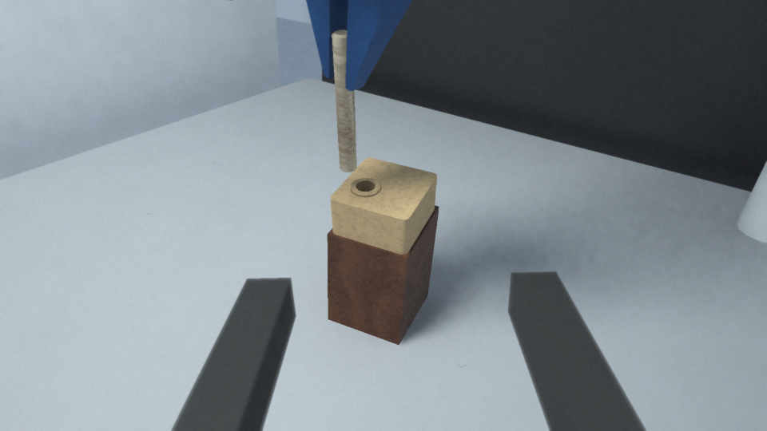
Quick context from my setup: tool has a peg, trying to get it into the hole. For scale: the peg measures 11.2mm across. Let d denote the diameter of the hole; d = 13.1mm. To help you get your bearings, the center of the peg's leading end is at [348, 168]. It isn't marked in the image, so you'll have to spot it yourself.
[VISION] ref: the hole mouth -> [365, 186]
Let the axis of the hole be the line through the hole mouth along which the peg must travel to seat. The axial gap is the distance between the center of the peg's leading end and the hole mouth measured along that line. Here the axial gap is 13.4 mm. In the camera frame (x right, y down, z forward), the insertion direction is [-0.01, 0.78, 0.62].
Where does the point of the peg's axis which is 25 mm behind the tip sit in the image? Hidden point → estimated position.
[346, 134]

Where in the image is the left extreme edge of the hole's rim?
[355, 186]

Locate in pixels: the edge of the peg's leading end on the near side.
[348, 172]

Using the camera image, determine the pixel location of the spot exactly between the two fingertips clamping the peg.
[343, 82]

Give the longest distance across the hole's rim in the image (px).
20

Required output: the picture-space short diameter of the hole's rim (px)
11

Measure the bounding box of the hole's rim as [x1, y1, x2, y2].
[355, 180, 375, 191]

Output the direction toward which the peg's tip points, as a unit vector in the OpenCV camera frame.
[-0.01, 0.78, 0.62]

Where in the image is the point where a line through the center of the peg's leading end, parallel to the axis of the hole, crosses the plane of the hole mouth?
[349, 185]

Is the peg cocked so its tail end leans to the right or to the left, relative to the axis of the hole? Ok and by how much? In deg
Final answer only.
0°

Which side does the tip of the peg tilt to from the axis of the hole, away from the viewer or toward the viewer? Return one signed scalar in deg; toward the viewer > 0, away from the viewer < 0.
0

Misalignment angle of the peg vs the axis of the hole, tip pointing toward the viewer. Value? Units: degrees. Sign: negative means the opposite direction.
0

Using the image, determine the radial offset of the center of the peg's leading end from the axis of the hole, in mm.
11.0
